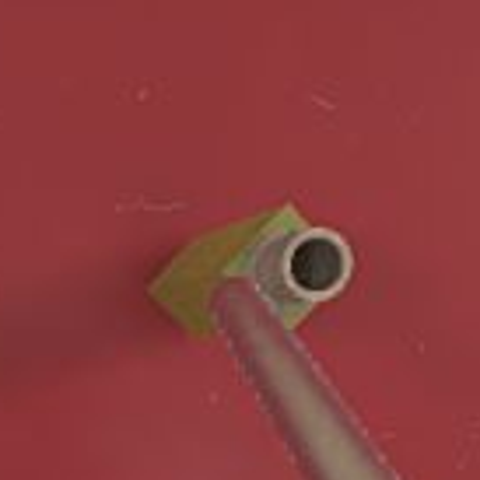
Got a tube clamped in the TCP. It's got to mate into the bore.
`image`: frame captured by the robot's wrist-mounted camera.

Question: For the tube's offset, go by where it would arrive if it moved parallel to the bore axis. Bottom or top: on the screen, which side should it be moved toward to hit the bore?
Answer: top
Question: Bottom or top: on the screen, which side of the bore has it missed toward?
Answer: bottom
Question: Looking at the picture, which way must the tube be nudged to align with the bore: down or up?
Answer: Up
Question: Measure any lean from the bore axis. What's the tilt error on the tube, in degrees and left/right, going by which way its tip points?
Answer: 3° right
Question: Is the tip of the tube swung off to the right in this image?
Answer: Yes.
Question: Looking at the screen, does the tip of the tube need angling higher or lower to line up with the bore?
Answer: Lower
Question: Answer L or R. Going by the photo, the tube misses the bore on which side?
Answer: L
